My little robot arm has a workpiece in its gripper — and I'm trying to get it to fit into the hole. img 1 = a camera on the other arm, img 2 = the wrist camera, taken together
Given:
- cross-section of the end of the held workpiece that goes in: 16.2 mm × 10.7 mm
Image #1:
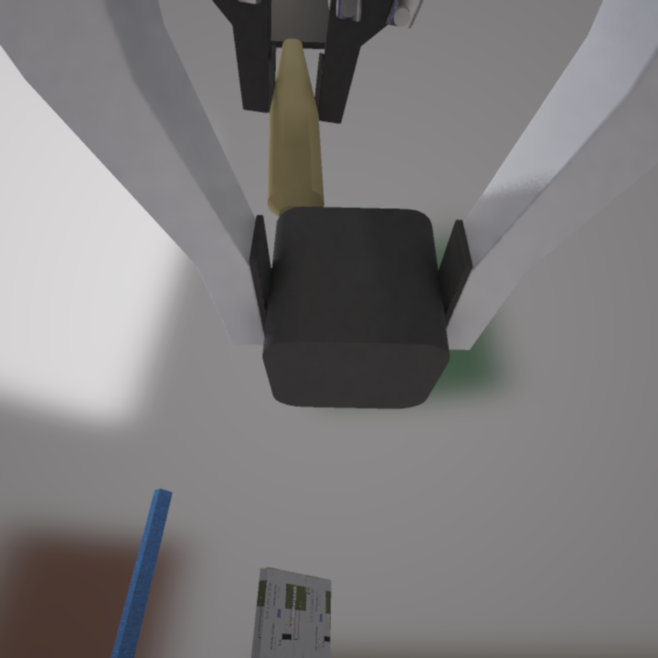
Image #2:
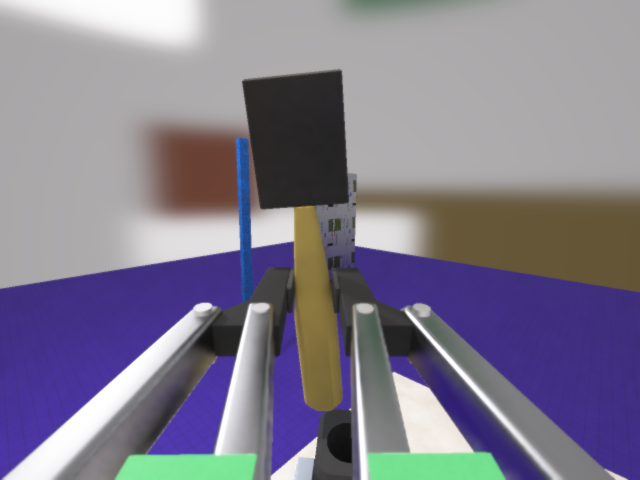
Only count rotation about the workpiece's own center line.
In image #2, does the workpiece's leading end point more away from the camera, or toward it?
Away

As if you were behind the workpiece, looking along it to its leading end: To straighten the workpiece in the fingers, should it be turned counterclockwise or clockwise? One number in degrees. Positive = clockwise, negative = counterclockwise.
-4.4
